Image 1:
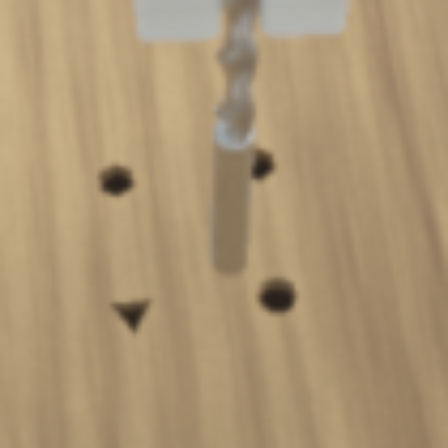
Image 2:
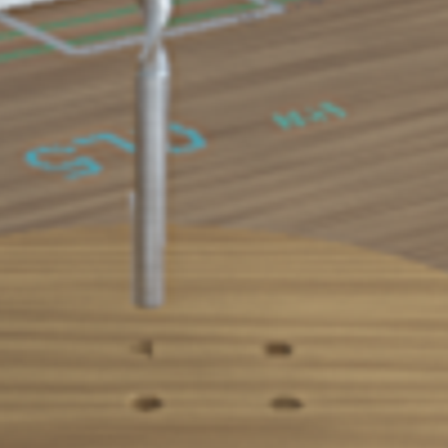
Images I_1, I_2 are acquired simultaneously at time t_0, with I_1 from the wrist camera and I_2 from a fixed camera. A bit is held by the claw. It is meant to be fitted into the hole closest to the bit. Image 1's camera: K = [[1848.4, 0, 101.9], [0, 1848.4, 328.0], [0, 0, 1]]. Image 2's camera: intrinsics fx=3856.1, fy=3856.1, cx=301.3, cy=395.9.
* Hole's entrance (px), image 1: (277, 295)
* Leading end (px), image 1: (229, 261)
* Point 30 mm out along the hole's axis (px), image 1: (289, 164)
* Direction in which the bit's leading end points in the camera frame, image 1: [0.05, 0.38, 0.92]
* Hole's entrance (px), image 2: (144, 403)
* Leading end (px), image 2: (147, 304)
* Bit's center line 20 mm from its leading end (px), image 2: (150, 136)
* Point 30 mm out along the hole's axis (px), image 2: (150, 150)
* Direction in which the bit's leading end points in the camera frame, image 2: [-0.04, 0.91, 0.41]
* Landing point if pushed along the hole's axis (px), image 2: (145, 384)
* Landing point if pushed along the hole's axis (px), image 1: (228, 299)

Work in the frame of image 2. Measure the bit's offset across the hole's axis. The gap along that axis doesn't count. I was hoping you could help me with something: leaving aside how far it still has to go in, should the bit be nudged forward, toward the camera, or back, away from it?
forward

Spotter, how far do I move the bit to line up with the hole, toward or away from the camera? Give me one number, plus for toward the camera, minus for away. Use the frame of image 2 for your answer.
+5 mm

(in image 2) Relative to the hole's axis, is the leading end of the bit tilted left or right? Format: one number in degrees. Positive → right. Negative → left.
0

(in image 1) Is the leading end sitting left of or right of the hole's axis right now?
Left

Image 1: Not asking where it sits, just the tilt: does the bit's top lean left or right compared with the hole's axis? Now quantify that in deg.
0 deg
